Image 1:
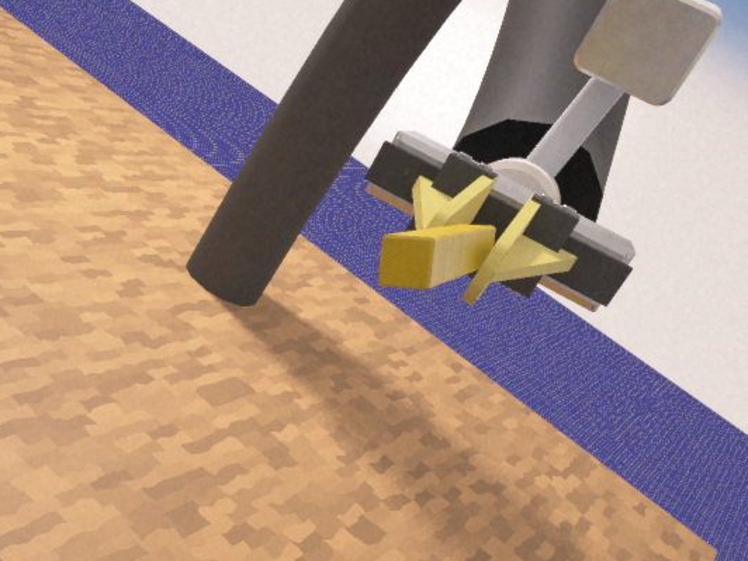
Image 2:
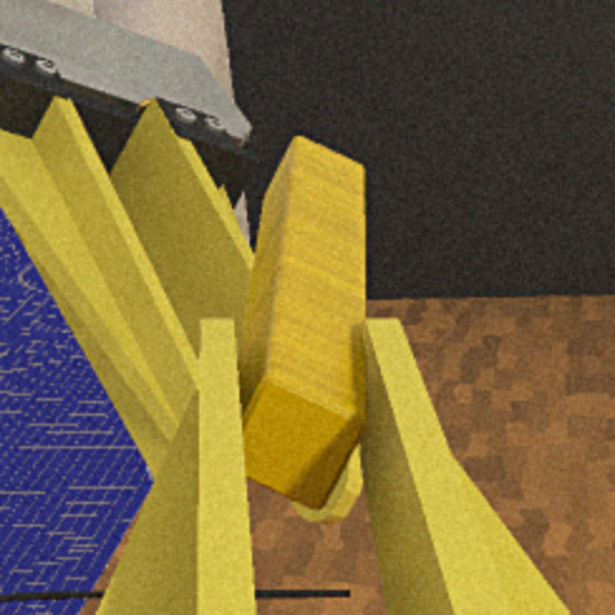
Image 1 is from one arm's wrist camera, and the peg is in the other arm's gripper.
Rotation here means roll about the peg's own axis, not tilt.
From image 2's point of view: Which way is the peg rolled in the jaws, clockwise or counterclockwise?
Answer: clockwise

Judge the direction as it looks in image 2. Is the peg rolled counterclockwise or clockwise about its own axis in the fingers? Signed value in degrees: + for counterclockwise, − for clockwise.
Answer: -25

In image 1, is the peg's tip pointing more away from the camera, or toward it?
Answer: toward
